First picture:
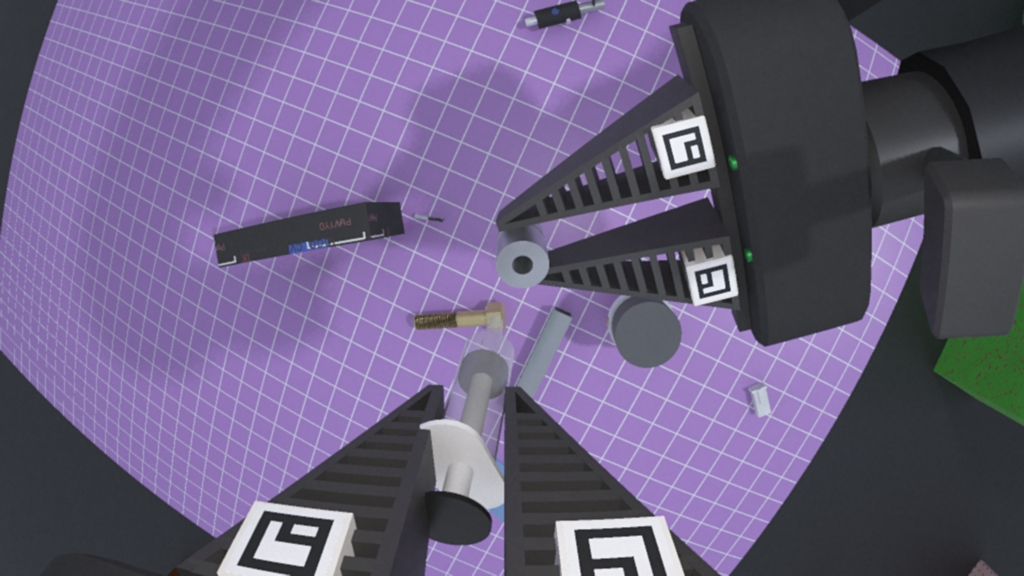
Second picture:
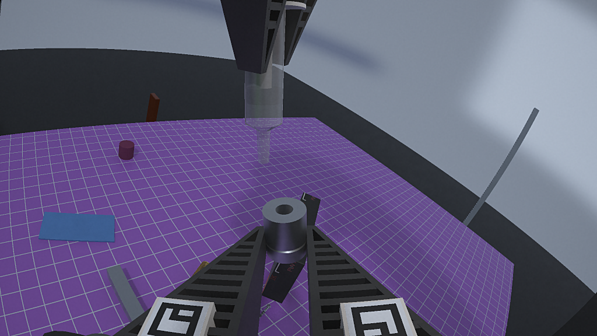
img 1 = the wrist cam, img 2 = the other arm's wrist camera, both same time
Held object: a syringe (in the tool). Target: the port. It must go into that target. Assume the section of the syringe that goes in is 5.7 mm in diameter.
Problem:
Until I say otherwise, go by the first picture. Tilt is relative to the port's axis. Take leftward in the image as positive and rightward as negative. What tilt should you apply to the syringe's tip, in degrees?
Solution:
6°
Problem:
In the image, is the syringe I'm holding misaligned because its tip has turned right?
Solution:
Yes
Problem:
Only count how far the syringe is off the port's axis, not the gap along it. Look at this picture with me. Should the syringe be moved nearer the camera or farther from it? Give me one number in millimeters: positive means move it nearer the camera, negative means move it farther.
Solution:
+12.6 mm
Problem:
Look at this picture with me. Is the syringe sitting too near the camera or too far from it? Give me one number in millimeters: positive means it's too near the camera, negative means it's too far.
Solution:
-12.6 mm
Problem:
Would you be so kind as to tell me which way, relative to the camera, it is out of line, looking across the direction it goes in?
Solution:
Away from the camera
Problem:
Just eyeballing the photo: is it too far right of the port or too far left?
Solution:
It's too far left.
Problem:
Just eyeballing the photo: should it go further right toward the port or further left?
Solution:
It should go further right.
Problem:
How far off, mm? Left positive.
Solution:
9.1 mm
